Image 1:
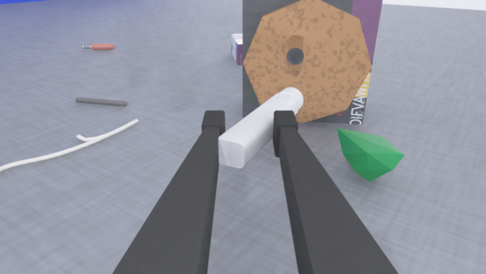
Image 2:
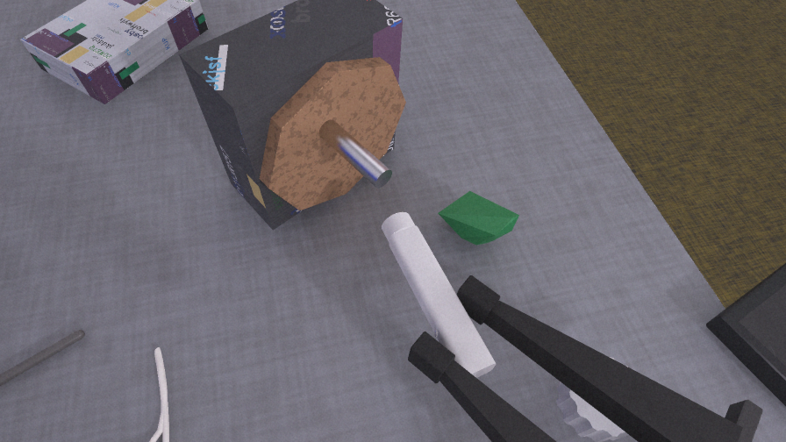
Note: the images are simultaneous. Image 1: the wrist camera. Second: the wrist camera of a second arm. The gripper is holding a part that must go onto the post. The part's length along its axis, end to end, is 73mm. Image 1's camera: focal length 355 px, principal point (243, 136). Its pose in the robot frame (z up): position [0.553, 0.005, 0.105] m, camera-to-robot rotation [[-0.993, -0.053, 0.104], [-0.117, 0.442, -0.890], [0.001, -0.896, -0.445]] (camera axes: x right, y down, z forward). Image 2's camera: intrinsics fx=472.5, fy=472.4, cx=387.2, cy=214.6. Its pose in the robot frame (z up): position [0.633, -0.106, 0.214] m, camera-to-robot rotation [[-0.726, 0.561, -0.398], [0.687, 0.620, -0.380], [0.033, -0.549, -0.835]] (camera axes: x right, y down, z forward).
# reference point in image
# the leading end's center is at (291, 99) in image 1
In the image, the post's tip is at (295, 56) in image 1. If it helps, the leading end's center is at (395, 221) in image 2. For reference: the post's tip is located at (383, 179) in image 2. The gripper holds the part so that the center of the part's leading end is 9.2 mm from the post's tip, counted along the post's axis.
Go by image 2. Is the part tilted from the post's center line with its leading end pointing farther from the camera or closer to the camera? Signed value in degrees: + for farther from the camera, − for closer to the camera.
+10

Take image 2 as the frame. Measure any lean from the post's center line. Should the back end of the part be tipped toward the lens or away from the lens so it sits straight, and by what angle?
Away from the lens, 10°

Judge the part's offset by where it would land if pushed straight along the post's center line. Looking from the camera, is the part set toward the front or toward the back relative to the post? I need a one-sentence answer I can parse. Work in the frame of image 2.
It is set toward the back.

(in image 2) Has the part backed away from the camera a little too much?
Yes

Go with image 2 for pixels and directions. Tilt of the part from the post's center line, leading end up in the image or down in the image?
up

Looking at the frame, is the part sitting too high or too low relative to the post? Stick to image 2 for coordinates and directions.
Too low

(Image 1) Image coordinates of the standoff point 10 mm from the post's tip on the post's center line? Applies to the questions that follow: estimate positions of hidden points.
(295, 61)

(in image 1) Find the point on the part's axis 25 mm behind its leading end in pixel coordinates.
(274, 113)

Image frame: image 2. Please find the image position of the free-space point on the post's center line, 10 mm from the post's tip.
(400, 193)

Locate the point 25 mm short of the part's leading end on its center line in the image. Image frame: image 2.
(420, 267)

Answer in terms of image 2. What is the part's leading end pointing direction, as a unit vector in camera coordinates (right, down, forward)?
[-0.41, -0.75, 0.52]

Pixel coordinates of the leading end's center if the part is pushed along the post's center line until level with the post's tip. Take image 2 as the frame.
(381, 208)

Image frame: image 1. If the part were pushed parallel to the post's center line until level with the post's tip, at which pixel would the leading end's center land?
(291, 93)

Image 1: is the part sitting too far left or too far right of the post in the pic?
too far left

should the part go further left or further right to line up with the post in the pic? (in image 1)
further right

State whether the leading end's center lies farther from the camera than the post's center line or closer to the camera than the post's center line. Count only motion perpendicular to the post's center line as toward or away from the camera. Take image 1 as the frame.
farther

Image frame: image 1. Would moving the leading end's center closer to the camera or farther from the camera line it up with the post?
closer
